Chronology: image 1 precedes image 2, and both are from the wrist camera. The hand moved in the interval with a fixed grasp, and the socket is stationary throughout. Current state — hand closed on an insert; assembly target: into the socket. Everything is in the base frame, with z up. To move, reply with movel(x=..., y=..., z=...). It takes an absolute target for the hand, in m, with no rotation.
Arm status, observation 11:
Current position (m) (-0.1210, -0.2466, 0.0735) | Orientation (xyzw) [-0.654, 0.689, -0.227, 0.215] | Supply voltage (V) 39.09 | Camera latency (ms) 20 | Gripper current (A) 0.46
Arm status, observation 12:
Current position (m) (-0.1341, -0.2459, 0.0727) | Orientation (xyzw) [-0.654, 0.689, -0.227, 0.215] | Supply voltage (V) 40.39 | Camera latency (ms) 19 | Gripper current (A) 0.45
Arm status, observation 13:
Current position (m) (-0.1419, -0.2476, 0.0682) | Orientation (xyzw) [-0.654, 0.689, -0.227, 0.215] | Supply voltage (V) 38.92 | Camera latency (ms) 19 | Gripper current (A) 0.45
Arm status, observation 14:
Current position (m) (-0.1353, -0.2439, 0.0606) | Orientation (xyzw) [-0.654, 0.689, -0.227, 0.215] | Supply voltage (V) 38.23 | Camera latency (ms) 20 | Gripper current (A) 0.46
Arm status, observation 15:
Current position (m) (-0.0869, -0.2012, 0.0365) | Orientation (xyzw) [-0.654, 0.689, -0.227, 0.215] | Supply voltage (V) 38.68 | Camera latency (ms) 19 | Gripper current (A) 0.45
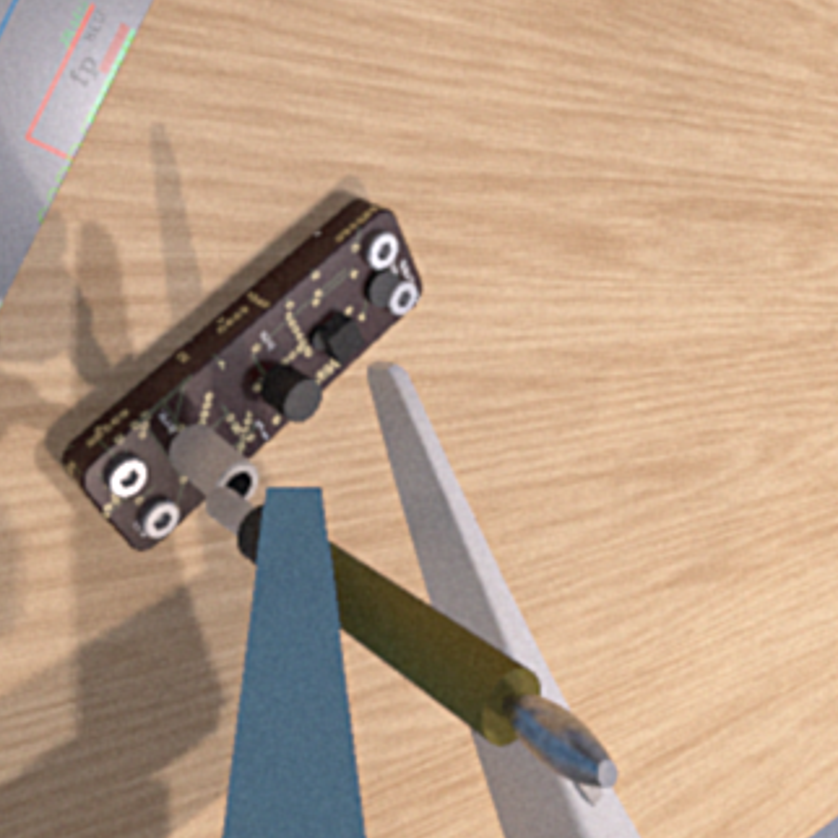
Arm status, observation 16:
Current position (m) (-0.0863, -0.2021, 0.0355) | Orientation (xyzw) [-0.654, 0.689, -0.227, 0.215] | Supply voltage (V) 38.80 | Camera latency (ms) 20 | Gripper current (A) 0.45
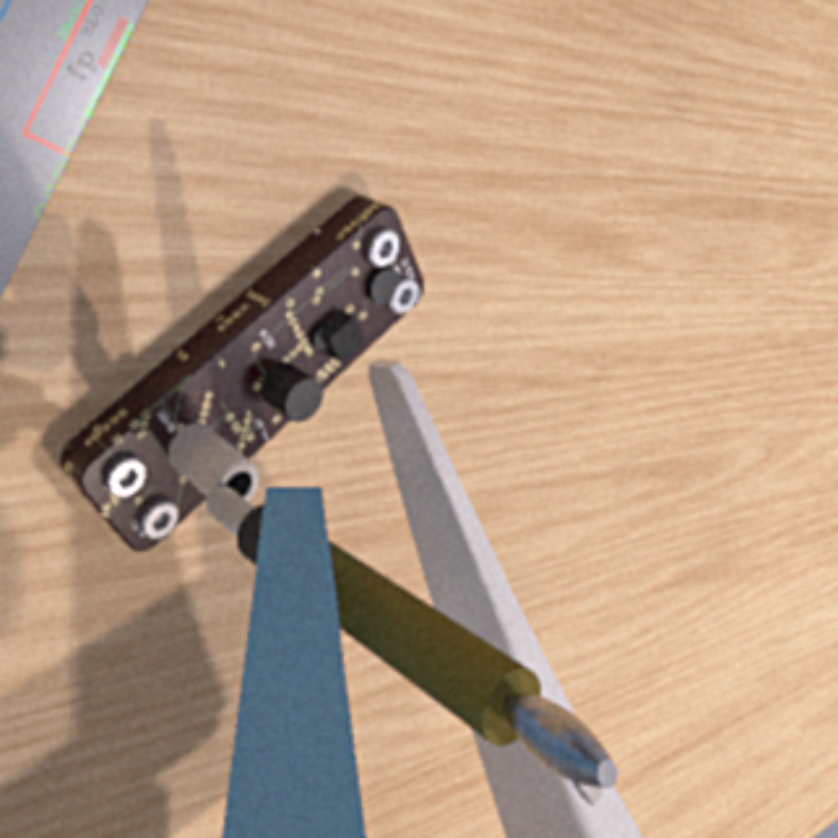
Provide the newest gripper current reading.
0.45 A
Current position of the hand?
(-0.0863, -0.2021, 0.0355)
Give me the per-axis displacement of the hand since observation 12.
(0.0478, 0.0438, -0.0372)
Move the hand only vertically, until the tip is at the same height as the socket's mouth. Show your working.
Now at (-0.0863, -0.2021, 0.0355)
Move by (0.0000, 0.0000, -0.0010)
x: -0.0863 + 0.0000 = -0.0863
y: -0.2021 + 0.0000 = -0.2021
z: 0.0355 - 0.0010 = 0.0345
Answer: movel(x=-0.0863, y=-0.2021, z=0.0345)
